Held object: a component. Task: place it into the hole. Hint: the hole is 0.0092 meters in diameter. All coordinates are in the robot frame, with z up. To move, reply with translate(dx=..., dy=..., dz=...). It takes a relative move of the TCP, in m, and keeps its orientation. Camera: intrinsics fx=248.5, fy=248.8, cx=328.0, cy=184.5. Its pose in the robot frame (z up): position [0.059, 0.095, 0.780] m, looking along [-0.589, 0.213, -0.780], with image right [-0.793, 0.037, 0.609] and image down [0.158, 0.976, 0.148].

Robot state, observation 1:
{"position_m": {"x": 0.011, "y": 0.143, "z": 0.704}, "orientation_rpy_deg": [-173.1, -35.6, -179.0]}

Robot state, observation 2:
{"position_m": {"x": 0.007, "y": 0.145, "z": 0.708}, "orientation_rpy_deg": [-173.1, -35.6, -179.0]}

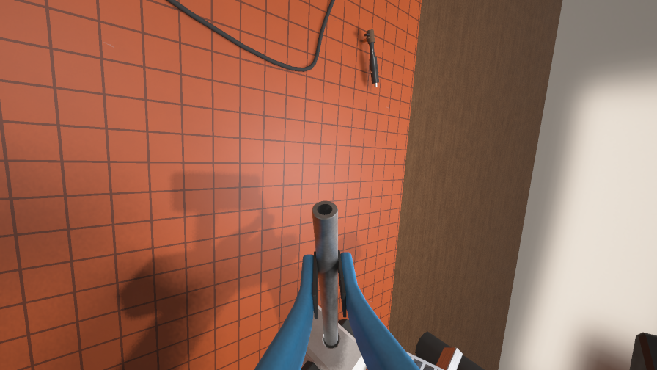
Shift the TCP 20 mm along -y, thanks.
translate(dx=0.000, dy=-0.020, dz=0.000)
